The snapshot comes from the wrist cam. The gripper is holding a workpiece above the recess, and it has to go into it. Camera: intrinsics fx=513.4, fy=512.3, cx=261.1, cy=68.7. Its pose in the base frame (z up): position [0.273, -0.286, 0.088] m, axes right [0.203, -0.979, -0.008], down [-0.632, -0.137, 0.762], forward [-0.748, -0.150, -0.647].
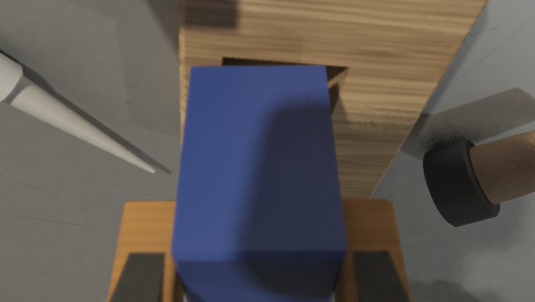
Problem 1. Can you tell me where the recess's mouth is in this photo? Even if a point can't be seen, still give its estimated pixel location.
[278, 100]
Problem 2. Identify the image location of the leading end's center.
[258, 102]
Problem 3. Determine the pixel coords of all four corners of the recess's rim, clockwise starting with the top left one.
[222, 56], [350, 66], [324, 136], [216, 128]
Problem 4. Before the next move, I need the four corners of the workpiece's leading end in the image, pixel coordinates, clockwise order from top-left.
[196, 65], [319, 65], [310, 134], [206, 134]
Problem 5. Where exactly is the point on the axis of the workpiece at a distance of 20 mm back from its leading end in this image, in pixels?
[258, 190]
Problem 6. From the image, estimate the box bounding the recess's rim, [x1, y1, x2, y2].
[216, 56, 350, 136]
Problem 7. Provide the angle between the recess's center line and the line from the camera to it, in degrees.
53
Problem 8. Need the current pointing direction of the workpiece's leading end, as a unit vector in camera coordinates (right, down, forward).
[-0.01, -0.75, 0.66]
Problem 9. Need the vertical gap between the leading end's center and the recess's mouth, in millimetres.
4.3
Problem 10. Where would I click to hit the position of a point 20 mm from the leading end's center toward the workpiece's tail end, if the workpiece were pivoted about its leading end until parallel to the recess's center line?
[256, 191]
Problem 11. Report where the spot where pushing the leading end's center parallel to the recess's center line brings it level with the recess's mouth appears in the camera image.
[258, 86]
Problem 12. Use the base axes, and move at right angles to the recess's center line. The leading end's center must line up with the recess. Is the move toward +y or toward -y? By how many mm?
5.1 mm -y
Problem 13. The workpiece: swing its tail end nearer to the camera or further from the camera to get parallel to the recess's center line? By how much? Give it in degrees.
1 deg further
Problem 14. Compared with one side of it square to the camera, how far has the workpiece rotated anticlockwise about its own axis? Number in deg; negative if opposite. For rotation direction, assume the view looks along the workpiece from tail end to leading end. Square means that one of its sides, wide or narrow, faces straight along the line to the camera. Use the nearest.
0
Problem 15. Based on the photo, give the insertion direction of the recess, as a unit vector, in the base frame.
[0.00, 0.00, -1.00]
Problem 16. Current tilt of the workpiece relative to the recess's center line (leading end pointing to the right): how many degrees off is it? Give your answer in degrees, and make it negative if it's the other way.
-1
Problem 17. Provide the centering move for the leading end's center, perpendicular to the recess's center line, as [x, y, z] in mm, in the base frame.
[-3.8, -5.1, 0.0]
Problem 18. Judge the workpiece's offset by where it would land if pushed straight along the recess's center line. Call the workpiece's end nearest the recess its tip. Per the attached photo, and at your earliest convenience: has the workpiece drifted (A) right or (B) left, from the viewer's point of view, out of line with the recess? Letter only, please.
B
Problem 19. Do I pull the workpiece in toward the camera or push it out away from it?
Push it out away from the camera, 4.8 mm.
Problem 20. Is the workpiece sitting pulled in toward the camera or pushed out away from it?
Pulled in toward the camera, 4.8 mm.
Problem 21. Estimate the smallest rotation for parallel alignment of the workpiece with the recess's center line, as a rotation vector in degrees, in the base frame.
[-1, -1, 0]
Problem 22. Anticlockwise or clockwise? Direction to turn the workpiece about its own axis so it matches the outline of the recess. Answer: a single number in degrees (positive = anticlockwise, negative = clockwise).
-6
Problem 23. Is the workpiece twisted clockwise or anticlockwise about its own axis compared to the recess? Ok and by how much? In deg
6 deg anticlockwise
